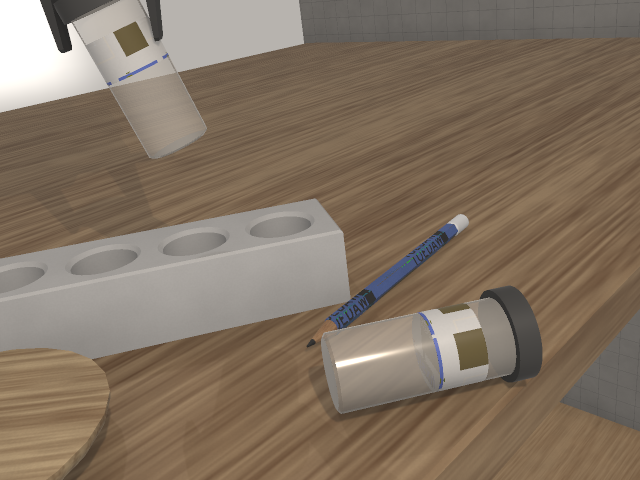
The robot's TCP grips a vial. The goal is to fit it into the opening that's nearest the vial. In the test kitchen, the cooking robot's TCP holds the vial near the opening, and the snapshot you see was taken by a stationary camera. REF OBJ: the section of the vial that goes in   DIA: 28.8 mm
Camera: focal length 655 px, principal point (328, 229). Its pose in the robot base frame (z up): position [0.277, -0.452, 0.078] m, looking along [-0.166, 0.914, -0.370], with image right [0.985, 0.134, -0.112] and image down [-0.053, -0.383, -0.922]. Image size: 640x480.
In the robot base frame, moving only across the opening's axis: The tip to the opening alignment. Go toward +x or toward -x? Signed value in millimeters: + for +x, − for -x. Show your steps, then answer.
Move to the right ≈ -2.2 mm, along [0.92, 0.38, 0.00]
Move away from the viewer ≈ 0.6 mm, along [-0.38, 0.92, 0.00]
x: -2.2 × 0.92 + 0.6 × -0.38 = -2.3 mm
Answer: -2.3

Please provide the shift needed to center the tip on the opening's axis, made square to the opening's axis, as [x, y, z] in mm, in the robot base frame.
[-2.3, -0.3, 0.0]

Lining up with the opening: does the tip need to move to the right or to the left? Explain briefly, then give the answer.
Tip at (179, 144), opening at (193, 240)
Gap along the axis ≈ 47.1 mm
Pushed straight in, it lands at (198, 240)
Its miss has a component of 4.7 px to the right
Scale that way ≈ 2.15 px/mm
Offset = 4.7 / 2.15 = 2.2 mm
Answer: left

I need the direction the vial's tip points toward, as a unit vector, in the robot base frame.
[0.29, 0.08, -0.95]

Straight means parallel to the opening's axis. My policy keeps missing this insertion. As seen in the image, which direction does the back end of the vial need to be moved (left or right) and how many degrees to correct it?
Right, 17 degrees

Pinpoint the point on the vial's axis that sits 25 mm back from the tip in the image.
(151, 93)

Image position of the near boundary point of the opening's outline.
(196, 252)

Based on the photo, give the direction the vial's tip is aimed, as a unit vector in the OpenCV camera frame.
[0.40, 0.83, 0.38]
